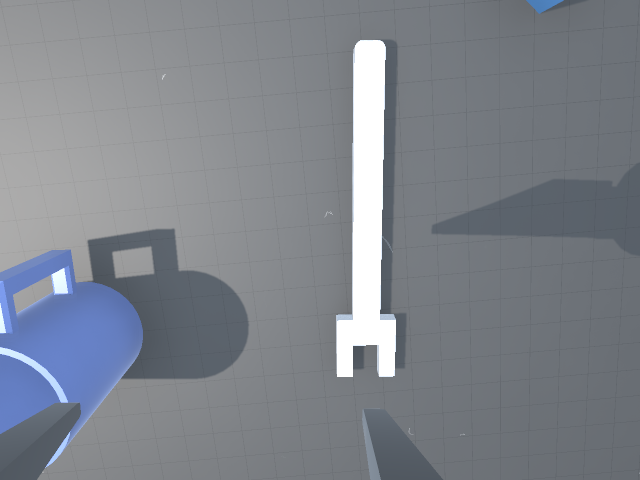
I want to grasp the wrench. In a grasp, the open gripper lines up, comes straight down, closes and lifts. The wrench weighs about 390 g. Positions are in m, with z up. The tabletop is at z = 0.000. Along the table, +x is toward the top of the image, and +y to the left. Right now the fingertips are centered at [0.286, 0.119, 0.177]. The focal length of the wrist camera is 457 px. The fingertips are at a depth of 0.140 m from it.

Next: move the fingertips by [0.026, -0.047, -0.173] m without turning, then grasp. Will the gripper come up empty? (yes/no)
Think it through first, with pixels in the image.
Open fingertips: [276, 221] and [405, 225]
Their height above the table: 0.004 m
Way in: clear.
The fingers overlap it by 0.007 m from their tips.
Width at the pads: 0.019 m
Once gripped, the pads press on it about 5° from head-on.
Weight: about 390 g
Center of mass: [366, 235], 0.008 m horizontally from the middle of where it's gripped
The pads can hold that.
Answer: no
